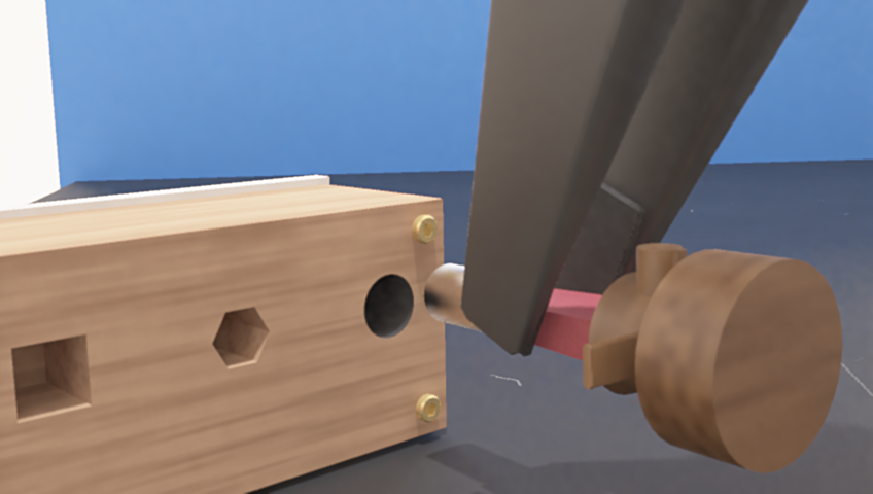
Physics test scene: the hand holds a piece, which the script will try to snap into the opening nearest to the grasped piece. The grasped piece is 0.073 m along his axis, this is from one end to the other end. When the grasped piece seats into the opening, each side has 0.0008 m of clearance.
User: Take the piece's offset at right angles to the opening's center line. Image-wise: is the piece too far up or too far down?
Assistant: Too far up
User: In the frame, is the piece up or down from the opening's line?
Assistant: It's up from the line in the frame.
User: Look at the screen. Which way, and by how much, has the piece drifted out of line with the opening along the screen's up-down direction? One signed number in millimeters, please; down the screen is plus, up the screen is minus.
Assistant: -4.9 mm
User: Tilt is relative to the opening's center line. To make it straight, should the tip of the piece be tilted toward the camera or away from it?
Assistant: The tip should be tilted 5° toward the camera.
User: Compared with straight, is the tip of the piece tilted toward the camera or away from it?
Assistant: The tip is tilted 5° away from the camera.
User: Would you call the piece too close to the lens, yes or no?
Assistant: No
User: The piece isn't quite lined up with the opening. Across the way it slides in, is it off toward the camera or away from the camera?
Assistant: away
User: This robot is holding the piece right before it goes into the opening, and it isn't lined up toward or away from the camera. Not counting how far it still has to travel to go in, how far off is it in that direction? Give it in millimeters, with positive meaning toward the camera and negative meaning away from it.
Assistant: -4.1 mm
